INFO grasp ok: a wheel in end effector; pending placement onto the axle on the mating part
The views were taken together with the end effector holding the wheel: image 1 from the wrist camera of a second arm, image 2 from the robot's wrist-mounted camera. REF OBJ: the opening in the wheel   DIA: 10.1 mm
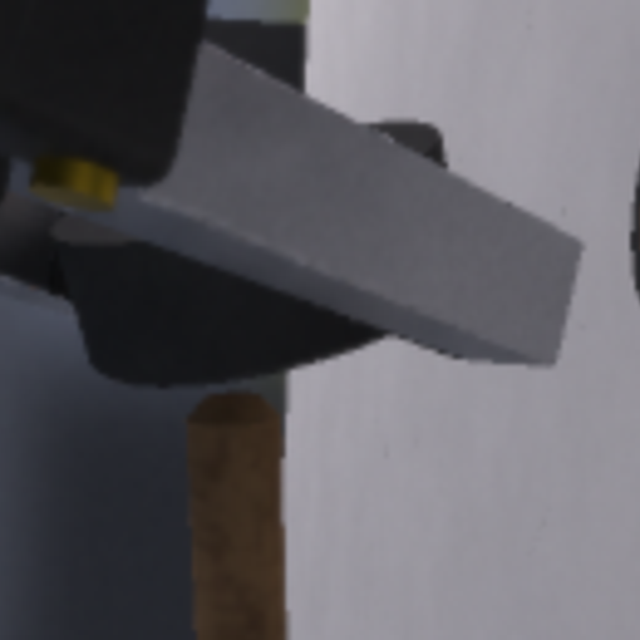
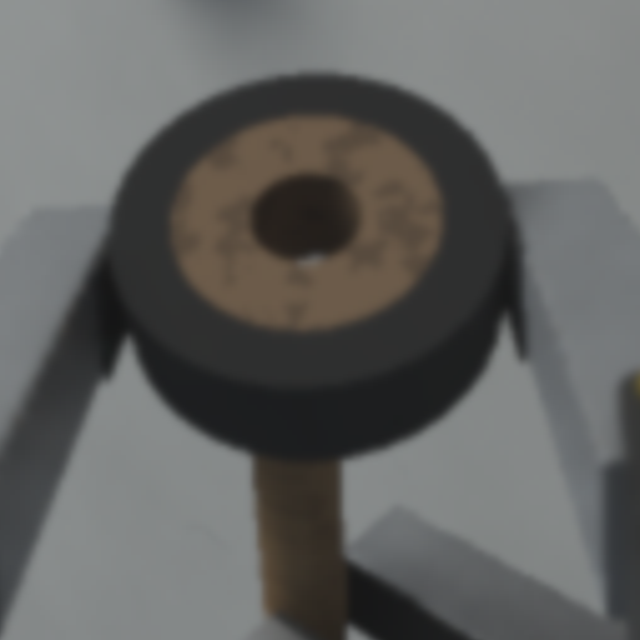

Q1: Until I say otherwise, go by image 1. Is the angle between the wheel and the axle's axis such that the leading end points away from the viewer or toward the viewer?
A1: Away
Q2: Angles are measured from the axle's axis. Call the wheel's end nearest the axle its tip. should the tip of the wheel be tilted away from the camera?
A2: no
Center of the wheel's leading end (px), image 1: (275, 317)
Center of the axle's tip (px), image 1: (232, 397)
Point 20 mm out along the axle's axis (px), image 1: (224, 175)
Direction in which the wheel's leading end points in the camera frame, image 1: [0.24, 0.88, 0.41]
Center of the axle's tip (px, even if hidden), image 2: (291, 382)
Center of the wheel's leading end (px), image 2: (315, 301)
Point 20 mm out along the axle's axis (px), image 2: (281, 217)
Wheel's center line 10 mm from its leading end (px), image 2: (307, 236)
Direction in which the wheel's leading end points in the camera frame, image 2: [0.09, 0.67, 0.74]
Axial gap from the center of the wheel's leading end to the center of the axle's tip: 7 mm
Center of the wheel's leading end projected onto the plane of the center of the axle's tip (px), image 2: (317, 356)
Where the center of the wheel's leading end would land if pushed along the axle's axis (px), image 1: (277, 394)
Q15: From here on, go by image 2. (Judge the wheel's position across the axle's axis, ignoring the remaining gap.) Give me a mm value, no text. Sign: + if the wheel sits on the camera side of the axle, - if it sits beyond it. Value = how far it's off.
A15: -3
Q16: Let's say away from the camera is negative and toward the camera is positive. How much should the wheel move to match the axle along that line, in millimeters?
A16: +3 mm
